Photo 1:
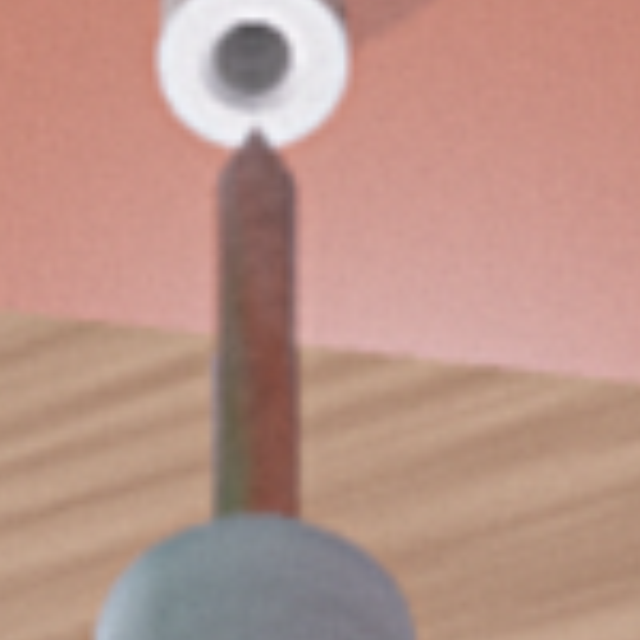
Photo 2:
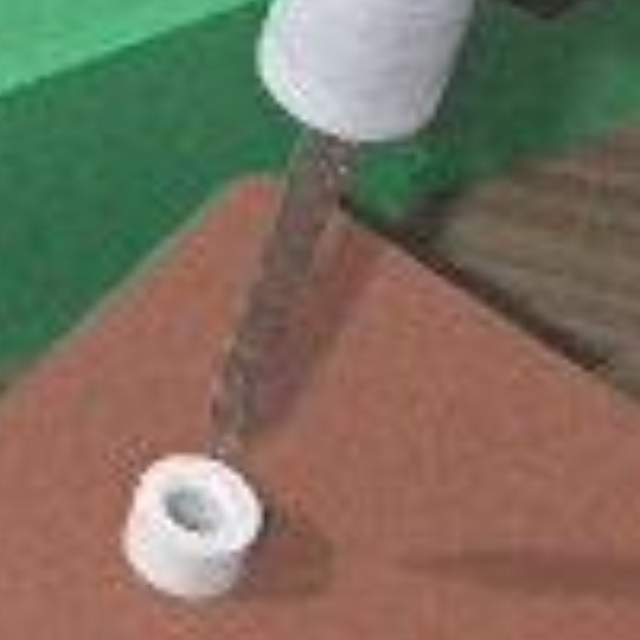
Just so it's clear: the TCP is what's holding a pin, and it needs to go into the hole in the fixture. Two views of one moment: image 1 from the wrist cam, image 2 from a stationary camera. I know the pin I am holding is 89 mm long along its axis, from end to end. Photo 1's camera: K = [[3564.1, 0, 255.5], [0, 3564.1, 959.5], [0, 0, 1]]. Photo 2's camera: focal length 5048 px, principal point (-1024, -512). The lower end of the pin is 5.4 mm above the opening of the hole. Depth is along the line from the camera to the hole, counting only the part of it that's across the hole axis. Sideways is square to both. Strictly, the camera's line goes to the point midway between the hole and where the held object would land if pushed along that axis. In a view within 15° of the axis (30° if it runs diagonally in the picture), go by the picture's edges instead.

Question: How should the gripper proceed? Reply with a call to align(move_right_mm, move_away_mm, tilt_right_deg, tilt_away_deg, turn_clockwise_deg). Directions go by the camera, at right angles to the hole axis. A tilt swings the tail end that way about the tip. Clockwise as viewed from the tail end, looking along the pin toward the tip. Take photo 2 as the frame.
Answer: align(-0.1, 0.0, 0, 0, 0)
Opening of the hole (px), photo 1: (253, 63)
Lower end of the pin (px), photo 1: (256, 128)
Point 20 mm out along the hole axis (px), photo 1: (252, 326)
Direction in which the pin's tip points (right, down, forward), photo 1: [0.00, -0.66, 0.75]
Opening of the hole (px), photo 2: (199, 504)
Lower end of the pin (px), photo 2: (219, 450)
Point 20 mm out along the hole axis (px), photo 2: (271, 294)
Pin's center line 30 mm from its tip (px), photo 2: (332, 119)
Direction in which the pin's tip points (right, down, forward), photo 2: [-0.05, 0.75, 0.66]
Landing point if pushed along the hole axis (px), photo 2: (200, 505)
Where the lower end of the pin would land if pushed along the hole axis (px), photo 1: (256, 63)
